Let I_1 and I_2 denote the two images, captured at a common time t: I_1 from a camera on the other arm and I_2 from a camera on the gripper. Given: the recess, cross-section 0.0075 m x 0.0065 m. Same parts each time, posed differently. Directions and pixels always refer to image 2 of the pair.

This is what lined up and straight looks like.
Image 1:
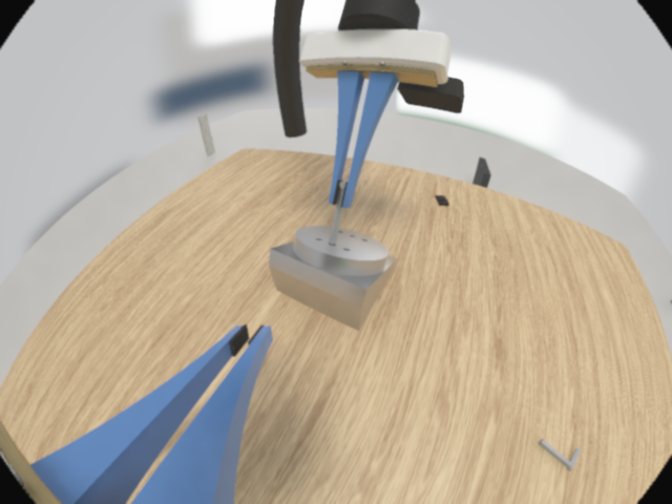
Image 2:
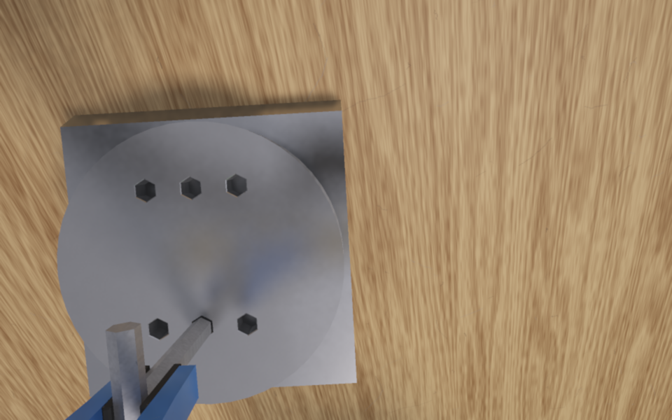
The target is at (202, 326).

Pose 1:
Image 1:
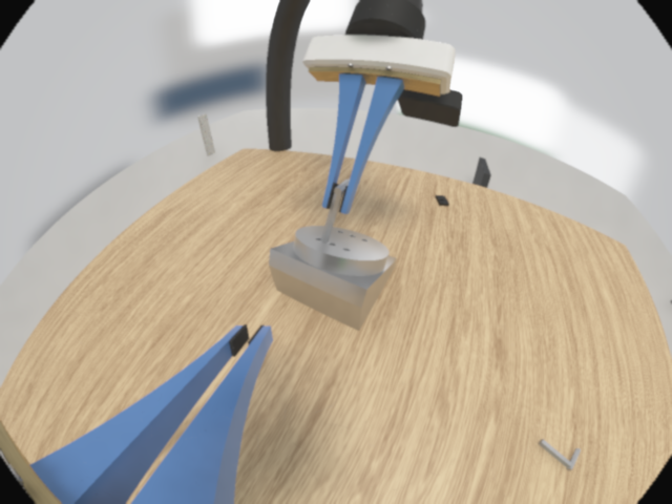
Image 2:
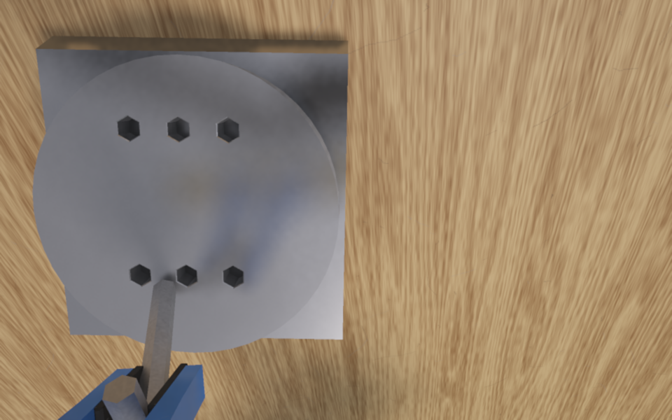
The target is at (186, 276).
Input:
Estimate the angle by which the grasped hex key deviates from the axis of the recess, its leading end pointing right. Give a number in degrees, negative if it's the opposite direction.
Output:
-13
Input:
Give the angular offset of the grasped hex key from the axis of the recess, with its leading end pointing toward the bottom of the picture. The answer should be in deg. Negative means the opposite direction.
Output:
-18
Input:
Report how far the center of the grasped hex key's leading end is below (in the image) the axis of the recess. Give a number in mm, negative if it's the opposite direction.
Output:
+3.3
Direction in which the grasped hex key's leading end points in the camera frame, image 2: [-0.22, -0.51, 0.83]

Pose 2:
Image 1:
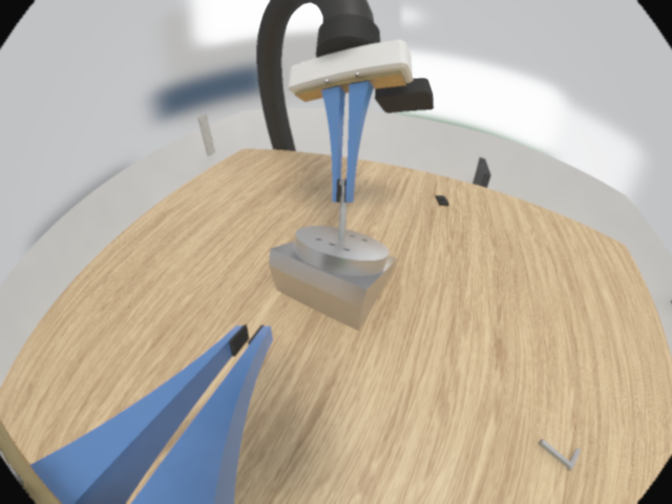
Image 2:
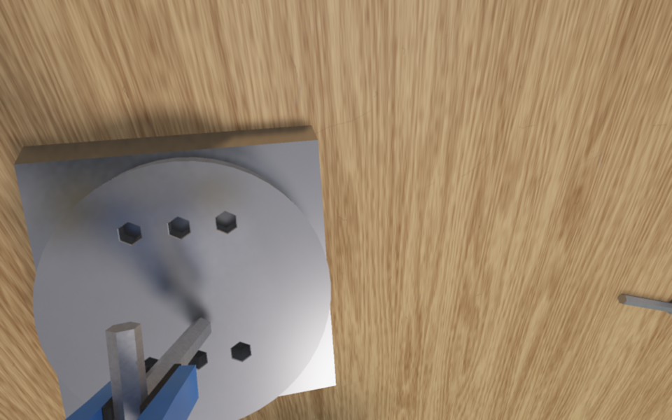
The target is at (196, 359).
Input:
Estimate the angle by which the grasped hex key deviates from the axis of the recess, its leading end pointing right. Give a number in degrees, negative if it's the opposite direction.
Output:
+15
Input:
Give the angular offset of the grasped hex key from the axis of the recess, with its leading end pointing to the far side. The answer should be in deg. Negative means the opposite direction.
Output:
+4
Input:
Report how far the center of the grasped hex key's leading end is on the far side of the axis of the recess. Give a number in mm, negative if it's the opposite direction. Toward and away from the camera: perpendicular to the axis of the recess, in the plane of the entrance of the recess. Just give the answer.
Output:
-13.0
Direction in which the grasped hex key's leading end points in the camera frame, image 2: [0.00, -0.10, 1.00]

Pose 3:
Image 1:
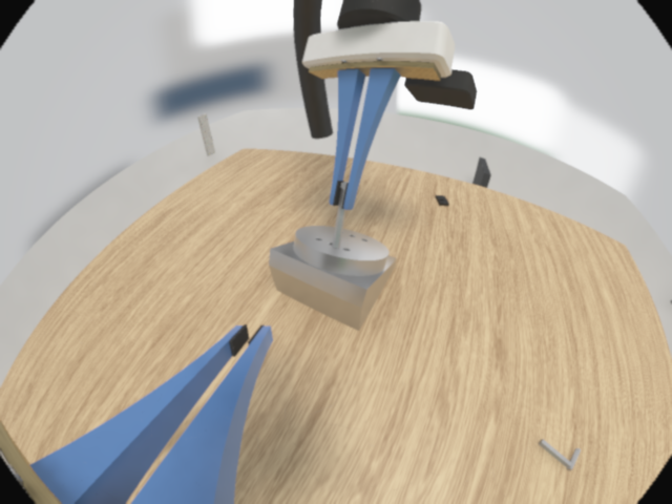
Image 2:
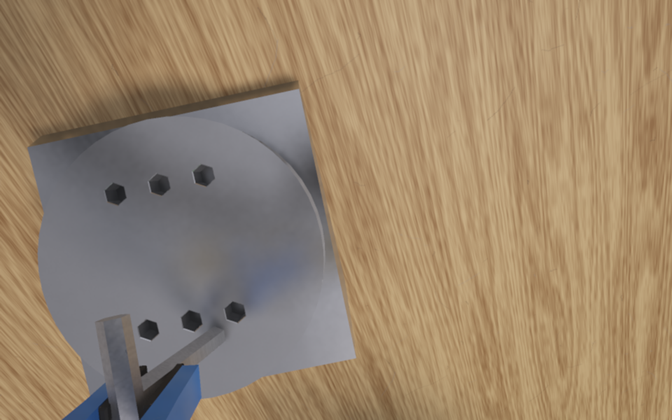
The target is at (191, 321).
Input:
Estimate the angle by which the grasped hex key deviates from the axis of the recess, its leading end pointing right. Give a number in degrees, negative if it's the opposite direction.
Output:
+6
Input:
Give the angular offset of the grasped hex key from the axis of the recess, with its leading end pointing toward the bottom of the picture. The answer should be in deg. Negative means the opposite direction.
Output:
+4
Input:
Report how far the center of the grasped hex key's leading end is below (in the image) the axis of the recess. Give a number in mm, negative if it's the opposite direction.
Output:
+5.0
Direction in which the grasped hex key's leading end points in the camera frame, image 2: [0.11, -0.01, 0.99]

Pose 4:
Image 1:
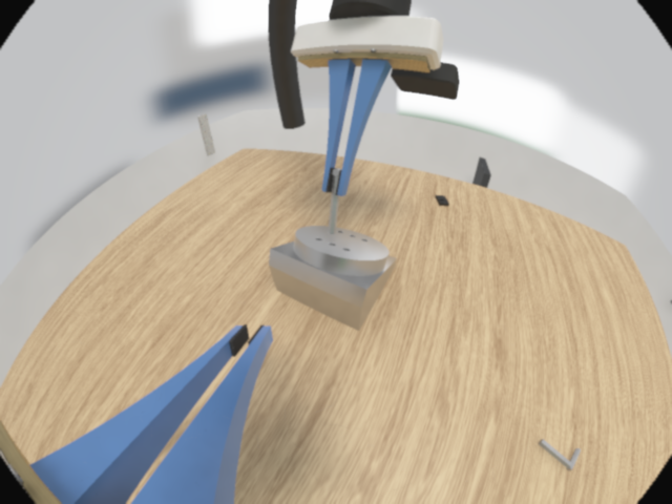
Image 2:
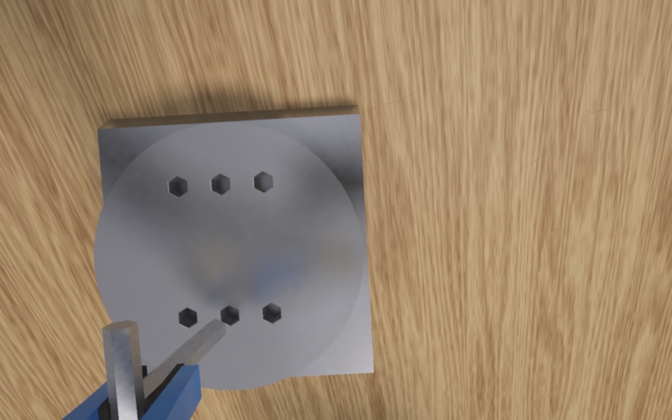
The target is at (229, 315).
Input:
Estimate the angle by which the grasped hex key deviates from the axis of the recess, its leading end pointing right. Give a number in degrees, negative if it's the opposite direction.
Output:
+6
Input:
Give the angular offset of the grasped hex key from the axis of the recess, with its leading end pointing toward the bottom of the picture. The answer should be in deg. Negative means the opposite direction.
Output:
-2
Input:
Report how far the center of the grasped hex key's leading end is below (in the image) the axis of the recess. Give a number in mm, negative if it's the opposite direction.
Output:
+1.4
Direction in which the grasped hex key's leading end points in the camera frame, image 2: [0.11, -0.09, 0.99]

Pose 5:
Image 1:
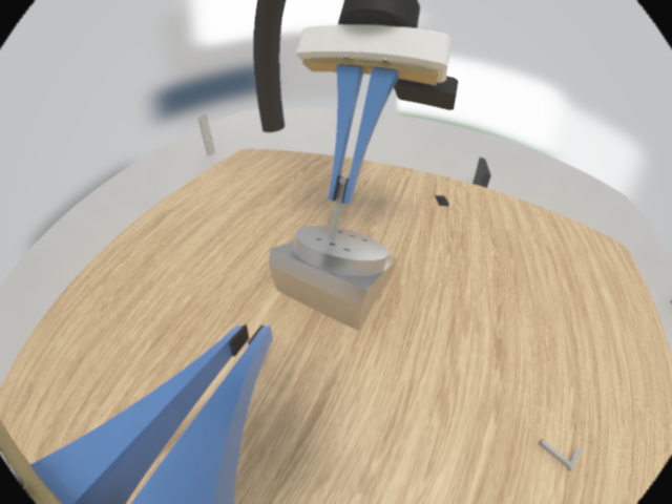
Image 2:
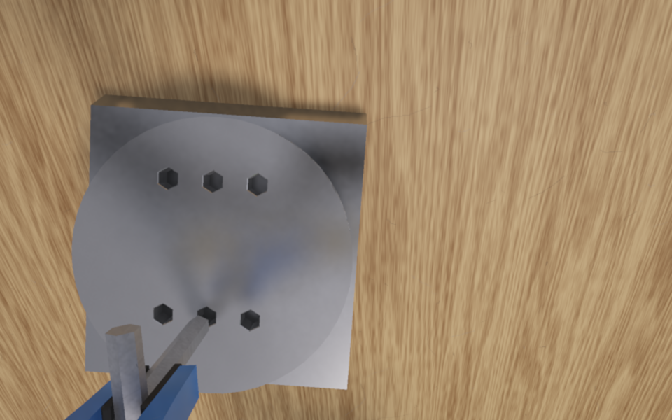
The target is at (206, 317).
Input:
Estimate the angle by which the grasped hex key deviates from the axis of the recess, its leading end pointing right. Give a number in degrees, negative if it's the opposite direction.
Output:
-1
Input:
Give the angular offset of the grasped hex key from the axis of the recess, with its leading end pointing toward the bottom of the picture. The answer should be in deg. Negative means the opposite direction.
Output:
-1
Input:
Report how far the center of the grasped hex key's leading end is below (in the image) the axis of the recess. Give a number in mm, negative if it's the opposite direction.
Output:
+1.2
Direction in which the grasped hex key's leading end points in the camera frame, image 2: [-0.01, -0.12, 0.99]
